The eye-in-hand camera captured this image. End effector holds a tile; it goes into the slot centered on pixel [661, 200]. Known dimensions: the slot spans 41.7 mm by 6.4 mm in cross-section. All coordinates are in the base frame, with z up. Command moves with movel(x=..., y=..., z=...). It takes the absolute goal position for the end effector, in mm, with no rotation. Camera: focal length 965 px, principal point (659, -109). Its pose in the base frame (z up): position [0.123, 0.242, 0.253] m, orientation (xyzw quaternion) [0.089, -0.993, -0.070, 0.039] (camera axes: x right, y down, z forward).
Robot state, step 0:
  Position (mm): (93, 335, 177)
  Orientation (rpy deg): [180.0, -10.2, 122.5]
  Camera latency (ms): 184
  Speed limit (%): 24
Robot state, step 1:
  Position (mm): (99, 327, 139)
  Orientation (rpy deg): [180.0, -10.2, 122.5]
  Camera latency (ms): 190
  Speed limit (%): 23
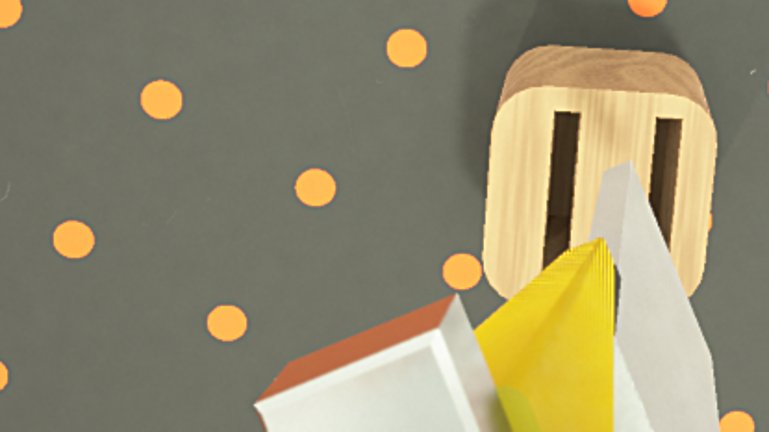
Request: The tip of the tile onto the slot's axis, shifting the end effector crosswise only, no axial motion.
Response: movel(x=93, y=336, z=139)
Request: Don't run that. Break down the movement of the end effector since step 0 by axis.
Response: (6, -8, -38)
